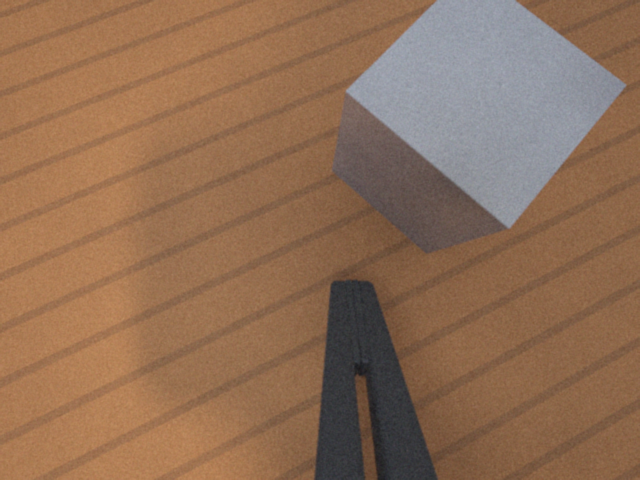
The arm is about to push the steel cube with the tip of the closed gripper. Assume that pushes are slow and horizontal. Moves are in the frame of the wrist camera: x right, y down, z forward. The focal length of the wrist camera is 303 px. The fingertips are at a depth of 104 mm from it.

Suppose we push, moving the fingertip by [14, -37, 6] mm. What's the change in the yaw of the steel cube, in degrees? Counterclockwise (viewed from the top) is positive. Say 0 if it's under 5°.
-6
